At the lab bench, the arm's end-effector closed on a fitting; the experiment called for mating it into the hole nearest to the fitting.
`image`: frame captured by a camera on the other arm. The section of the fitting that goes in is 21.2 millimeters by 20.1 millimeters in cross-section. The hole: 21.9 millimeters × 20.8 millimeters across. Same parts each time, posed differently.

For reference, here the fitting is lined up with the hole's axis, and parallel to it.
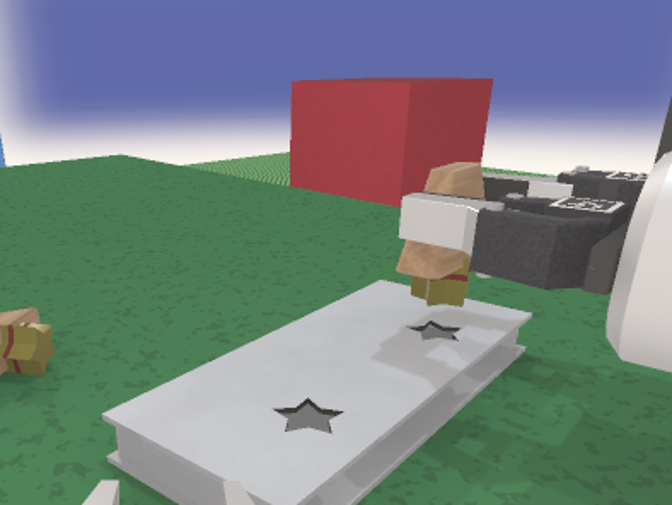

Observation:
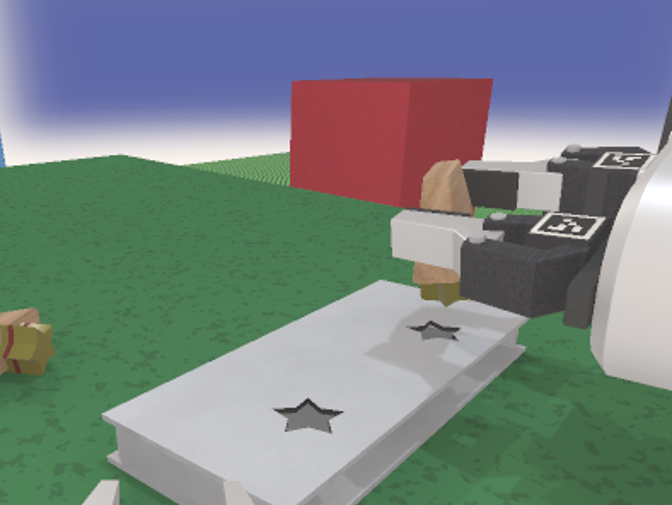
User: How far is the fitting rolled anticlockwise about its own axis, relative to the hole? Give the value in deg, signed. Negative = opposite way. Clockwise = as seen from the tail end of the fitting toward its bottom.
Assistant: 14

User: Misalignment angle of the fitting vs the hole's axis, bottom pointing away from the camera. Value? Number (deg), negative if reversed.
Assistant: 4

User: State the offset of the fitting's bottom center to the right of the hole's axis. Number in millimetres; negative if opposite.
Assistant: 3.8

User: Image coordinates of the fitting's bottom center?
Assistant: (450, 295)

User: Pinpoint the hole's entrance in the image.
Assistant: (435, 331)

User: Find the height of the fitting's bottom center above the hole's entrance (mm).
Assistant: 13.1 mm

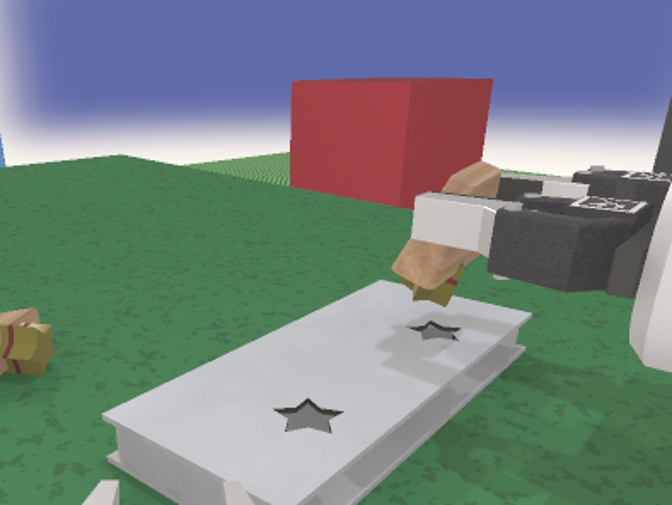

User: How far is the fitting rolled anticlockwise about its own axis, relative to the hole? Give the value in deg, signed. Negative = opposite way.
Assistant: 1

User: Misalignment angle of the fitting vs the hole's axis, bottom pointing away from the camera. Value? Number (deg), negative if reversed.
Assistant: 13

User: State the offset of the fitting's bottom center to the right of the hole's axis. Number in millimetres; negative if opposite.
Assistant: -5.4

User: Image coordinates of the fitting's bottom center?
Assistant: (426, 291)

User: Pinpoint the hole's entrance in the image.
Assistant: (435, 331)

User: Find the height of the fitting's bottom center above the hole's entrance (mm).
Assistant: 15.2 mm

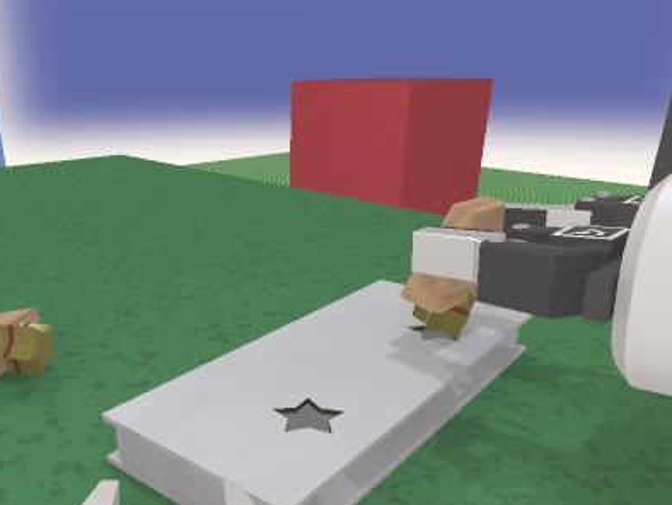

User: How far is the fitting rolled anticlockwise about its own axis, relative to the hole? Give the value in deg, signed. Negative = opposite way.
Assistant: -5

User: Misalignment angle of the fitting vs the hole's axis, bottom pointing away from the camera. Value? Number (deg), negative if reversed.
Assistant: 4

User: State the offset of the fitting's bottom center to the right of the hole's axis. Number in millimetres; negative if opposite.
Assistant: 0.9

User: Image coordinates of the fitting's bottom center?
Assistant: (439, 324)

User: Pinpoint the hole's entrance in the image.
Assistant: (435, 331)

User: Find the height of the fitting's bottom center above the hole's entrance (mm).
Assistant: 2.0 mm

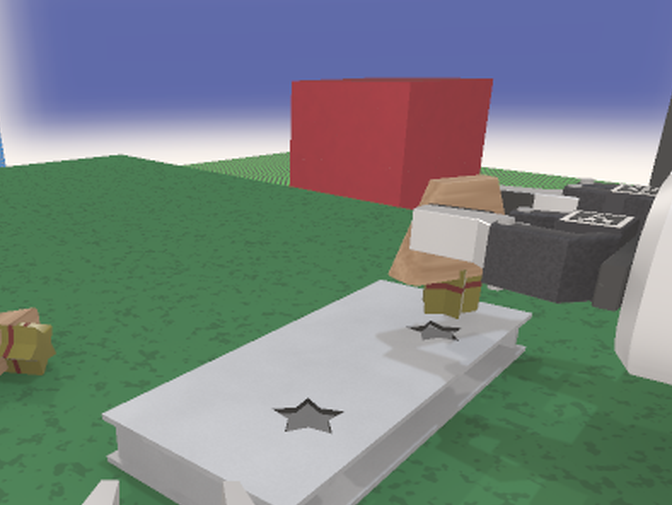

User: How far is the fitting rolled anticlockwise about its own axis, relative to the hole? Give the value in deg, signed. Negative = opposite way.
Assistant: -26

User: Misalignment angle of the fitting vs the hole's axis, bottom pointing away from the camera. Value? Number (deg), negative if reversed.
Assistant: 0

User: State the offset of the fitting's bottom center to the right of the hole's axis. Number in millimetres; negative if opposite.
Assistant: 3.0

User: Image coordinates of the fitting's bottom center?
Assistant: (446, 309)

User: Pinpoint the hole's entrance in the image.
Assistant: (435, 331)

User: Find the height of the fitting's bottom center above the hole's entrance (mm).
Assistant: 9.1 mm

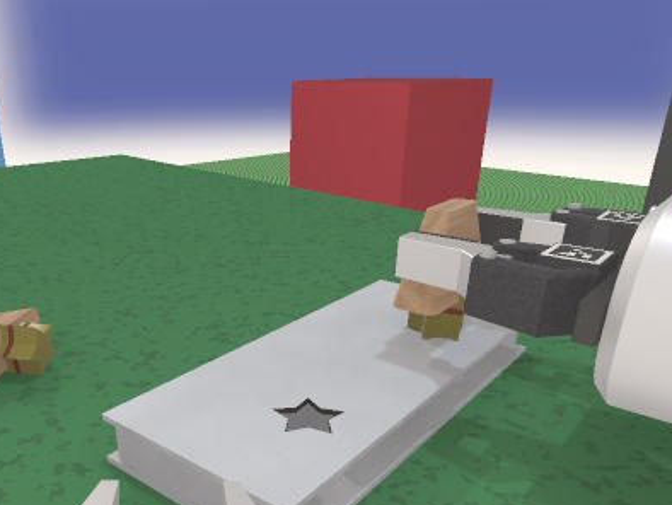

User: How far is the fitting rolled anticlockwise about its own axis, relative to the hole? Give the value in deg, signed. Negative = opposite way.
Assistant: 0

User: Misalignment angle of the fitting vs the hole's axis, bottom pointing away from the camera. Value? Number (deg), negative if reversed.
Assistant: 0

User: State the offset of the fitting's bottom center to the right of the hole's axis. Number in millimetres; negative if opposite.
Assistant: 0.1

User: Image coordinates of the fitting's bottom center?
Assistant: (436, 330)

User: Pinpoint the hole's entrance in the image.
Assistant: (435, 331)

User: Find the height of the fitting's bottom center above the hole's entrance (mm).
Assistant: 0.2 mm

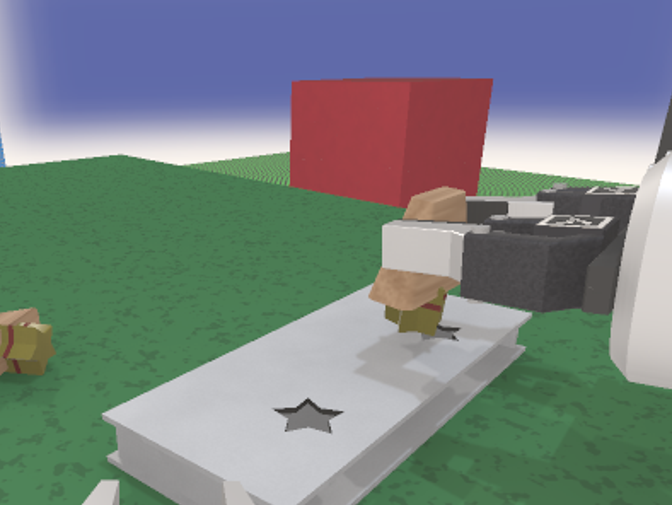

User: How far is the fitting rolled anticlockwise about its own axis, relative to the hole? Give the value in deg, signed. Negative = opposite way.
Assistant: -1

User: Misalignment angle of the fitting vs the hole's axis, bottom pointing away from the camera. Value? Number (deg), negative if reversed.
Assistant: 2

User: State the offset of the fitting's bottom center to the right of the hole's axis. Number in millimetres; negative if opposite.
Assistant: -8.6

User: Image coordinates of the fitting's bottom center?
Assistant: (413, 324)

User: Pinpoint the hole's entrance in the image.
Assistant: (435, 331)

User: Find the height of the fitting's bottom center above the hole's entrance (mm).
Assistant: 6.4 mm

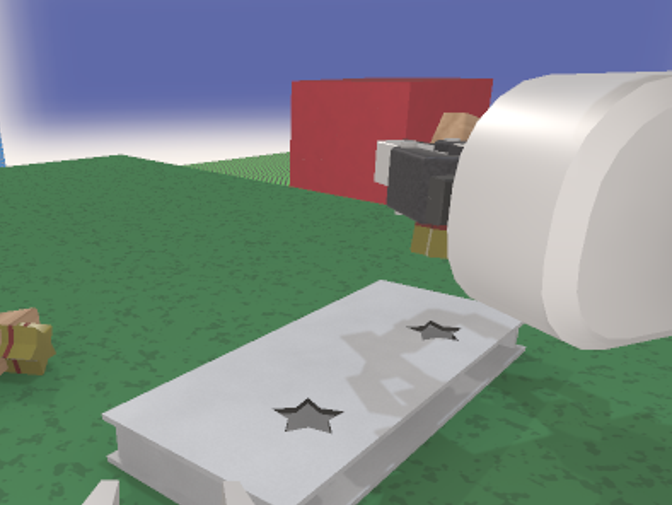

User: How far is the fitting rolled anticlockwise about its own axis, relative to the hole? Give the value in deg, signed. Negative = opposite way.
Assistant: 0

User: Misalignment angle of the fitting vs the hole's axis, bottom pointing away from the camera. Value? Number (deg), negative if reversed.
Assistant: -11

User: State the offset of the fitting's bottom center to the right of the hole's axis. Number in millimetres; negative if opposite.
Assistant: -1.9

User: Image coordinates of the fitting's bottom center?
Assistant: (439, 256)

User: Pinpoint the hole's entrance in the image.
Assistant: (435, 331)

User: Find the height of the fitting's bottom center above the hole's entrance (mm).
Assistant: 29.6 mm
